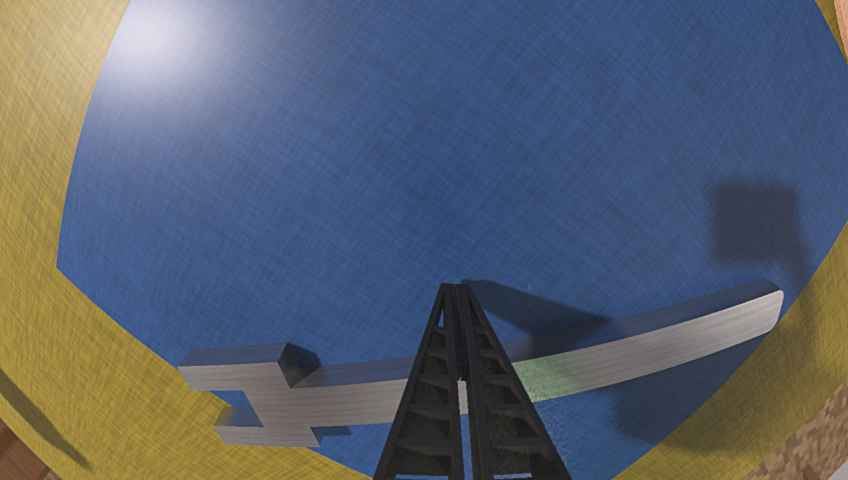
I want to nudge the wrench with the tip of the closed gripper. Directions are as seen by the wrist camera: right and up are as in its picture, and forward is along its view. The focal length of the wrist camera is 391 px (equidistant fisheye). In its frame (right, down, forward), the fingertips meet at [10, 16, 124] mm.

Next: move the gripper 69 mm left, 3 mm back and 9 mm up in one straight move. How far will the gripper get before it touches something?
All the way
